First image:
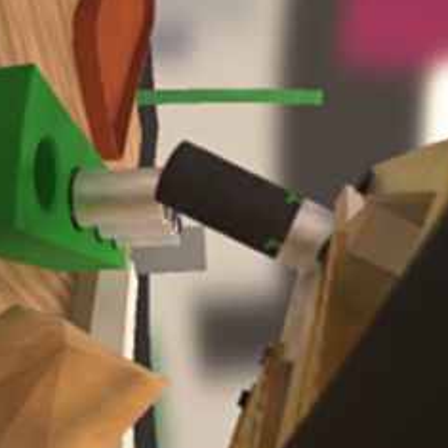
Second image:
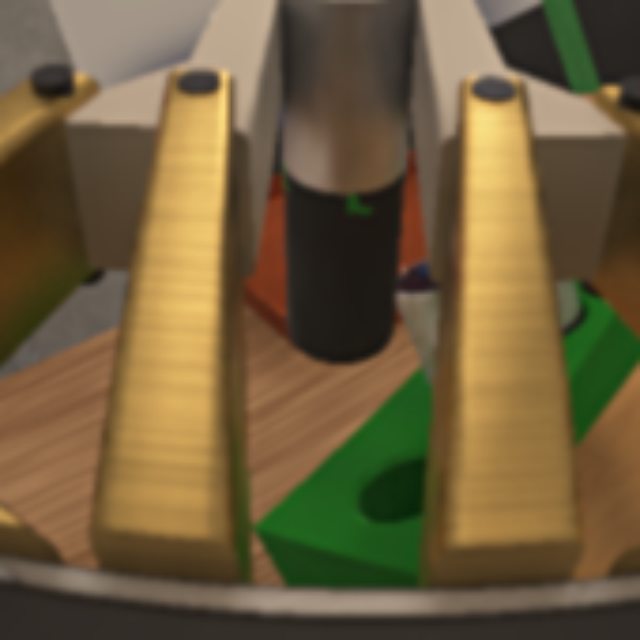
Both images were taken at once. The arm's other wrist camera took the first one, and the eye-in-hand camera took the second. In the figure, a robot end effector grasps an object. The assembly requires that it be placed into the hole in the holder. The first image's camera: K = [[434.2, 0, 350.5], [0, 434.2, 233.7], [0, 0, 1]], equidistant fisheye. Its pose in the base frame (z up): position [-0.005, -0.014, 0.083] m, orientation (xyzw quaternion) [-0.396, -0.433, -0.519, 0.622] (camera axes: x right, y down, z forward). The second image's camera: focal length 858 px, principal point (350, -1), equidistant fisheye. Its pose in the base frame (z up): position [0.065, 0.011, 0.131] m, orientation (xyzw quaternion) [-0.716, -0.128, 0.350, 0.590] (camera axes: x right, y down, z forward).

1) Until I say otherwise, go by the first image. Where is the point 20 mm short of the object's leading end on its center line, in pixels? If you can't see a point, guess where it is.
(236, 202)
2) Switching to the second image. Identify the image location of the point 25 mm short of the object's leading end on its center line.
(343, 214)
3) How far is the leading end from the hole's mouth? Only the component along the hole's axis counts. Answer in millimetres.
35.1 mm
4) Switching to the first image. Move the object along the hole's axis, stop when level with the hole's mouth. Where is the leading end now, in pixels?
(49, 177)
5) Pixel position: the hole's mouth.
(48, 175)
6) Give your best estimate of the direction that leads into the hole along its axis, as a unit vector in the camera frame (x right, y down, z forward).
[-0.95, 0.04, -0.31]
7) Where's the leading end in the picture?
(170, 170)
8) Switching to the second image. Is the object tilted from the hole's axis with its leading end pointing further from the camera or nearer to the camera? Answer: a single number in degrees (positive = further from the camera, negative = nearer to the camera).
+24
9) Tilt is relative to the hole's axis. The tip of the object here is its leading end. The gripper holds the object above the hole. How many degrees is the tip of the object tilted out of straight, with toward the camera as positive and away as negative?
-24°
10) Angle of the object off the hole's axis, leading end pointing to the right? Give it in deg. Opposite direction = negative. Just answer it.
-17
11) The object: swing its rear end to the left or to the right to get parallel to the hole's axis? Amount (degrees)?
17 degrees left
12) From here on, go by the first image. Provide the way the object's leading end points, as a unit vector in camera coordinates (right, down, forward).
[-0.88, -0.43, -0.18]
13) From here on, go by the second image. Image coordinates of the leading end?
(341, 328)
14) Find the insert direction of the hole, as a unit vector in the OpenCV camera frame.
[0.35, 0.93, 0.06]
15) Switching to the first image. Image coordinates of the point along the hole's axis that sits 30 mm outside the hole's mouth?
(151, 169)
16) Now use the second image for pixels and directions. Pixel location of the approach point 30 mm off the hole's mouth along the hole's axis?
(347, 355)
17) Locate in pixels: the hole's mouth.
(404, 484)
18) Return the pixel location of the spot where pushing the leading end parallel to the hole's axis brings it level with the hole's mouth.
(408, 481)
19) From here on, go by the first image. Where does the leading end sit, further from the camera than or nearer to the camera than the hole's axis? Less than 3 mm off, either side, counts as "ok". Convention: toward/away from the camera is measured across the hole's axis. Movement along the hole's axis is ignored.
ok
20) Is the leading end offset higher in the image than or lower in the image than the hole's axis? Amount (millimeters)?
0.5 mm lower
